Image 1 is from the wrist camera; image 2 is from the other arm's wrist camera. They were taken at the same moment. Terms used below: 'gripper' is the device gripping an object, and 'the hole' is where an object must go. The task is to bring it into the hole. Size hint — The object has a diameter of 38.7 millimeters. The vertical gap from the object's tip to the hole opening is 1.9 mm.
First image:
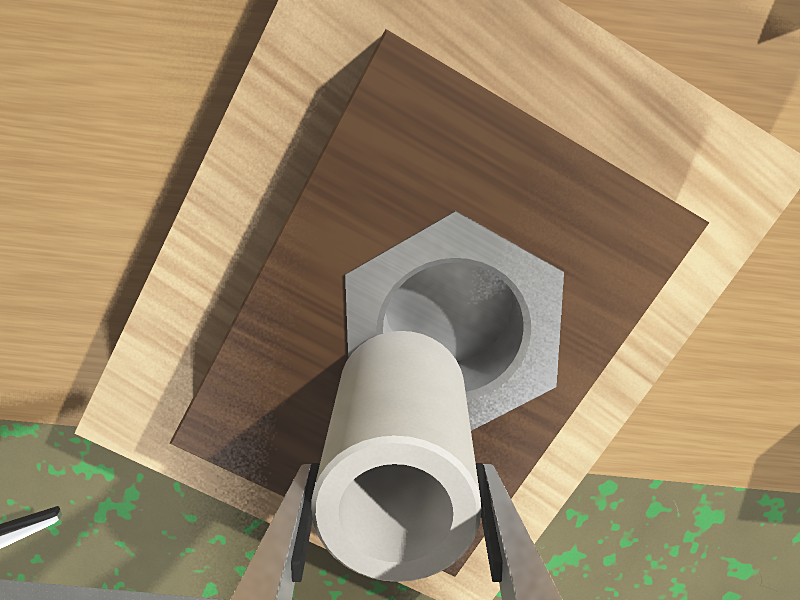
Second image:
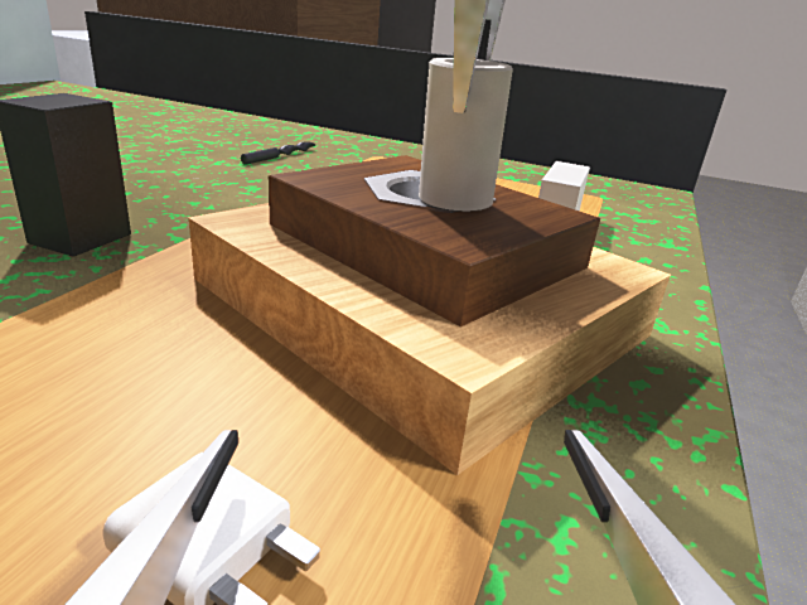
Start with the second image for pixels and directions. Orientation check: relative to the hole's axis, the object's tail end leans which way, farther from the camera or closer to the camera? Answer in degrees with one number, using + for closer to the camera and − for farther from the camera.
1
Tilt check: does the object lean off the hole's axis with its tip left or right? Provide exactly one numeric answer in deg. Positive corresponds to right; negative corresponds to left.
1
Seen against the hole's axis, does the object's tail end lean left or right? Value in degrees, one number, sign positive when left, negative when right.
1
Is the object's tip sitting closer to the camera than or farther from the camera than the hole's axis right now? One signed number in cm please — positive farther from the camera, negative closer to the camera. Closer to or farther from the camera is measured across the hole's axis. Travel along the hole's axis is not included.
-1.9
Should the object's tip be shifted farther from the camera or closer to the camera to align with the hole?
Farther
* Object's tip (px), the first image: (402, 389)
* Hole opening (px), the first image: (453, 332)
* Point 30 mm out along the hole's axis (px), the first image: (461, 374)
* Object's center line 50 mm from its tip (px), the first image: (397, 477)
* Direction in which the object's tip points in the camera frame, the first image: [0.02, -0.32, 0.95]
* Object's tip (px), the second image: (455, 198)
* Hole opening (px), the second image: (428, 188)
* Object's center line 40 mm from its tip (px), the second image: (464, 118)
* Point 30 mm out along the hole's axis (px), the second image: (434, 132)
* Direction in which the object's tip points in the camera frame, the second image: [-0.07, 0.88, 0.48]
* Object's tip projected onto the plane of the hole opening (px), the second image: (455, 201)
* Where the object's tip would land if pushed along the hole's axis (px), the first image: (401, 386)
